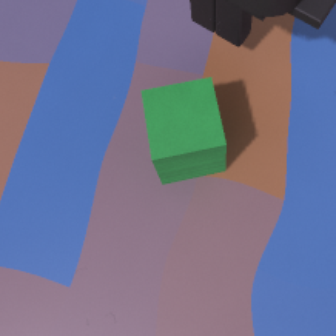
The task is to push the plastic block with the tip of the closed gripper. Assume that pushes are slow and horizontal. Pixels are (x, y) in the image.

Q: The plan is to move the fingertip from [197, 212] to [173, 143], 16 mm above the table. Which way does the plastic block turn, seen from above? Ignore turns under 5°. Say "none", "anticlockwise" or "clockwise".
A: clockwise
